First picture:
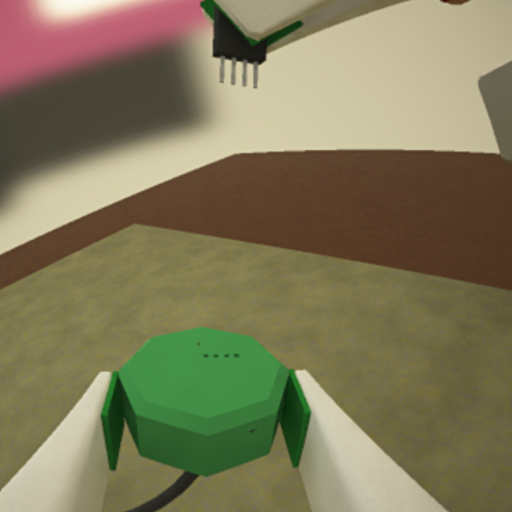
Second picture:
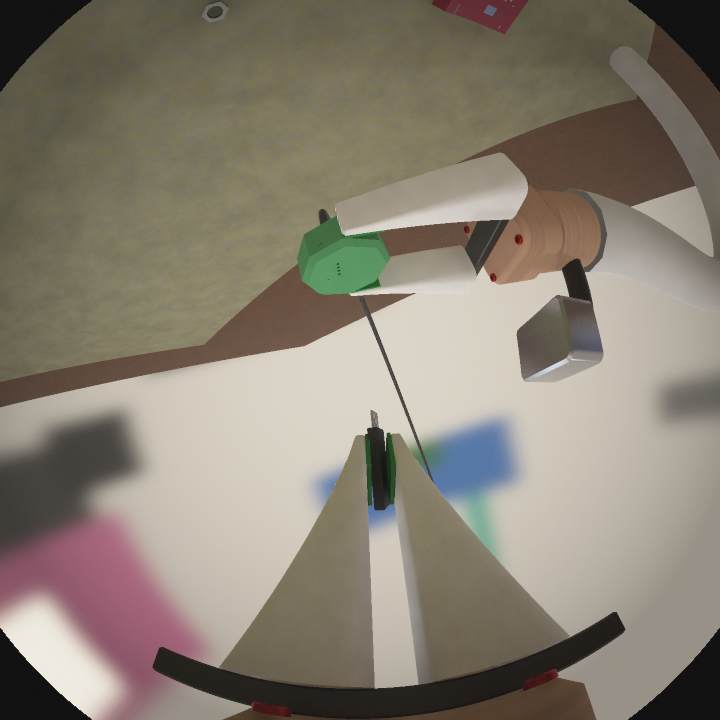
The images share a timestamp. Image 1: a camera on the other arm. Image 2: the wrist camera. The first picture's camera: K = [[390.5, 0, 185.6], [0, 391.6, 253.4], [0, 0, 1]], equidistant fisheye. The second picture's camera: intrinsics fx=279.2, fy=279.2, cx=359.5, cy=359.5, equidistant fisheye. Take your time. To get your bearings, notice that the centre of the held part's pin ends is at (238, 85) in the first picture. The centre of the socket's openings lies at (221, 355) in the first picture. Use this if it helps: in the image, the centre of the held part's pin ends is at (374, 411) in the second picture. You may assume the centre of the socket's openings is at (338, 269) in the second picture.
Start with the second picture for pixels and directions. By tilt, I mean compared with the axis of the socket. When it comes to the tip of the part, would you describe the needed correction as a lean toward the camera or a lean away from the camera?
Toward
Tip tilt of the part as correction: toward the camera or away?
As correction, the tip should be tilted 4° toward the camera.
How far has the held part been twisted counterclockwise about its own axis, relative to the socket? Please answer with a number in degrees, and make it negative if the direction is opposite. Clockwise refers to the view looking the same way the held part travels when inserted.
14
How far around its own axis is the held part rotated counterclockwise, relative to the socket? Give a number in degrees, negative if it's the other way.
14
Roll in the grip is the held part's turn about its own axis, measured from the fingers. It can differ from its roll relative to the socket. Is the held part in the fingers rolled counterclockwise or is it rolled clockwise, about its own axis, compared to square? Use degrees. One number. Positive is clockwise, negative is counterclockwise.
-14
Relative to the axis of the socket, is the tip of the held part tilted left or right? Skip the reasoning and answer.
Right
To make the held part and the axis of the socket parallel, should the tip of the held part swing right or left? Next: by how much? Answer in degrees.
Left, 11°
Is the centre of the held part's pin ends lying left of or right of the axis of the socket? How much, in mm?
Left, 3.2 mm
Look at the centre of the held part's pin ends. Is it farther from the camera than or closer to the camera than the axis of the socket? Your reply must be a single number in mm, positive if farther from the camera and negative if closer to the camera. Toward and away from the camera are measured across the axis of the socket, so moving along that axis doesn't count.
-2.6
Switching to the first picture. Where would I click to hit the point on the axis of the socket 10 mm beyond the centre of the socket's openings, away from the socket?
(223, 320)
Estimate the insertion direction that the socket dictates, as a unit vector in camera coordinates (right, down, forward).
[0.00, 0.94, 0.33]
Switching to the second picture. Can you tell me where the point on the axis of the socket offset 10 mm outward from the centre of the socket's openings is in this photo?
(344, 287)
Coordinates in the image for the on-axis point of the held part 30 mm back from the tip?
(382, 497)
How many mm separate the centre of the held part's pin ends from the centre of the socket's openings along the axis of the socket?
62.8 mm
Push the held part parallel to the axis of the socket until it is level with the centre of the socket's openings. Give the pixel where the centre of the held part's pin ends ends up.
(330, 268)
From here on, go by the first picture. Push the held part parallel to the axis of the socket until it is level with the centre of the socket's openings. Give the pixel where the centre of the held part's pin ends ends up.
(229, 347)
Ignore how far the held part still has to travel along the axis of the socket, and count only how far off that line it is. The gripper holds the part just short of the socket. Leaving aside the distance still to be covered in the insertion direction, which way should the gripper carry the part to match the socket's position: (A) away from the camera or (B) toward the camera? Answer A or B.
B
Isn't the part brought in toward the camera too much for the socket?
No
